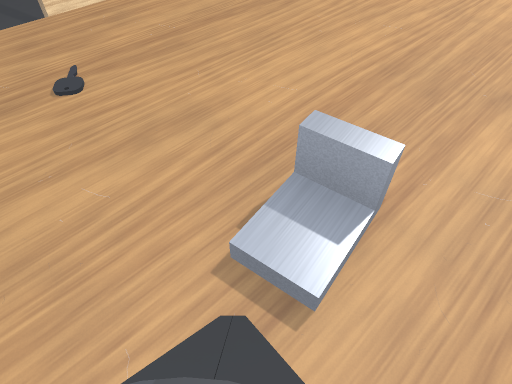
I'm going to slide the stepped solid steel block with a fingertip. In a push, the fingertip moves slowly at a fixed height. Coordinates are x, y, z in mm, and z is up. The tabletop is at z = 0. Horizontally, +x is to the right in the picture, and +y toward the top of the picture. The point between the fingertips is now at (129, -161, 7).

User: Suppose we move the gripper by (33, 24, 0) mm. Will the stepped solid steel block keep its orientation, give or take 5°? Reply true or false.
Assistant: false

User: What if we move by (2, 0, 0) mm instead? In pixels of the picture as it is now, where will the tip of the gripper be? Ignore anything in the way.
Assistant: (236, 322)

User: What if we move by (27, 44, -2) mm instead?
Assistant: (288, 240)
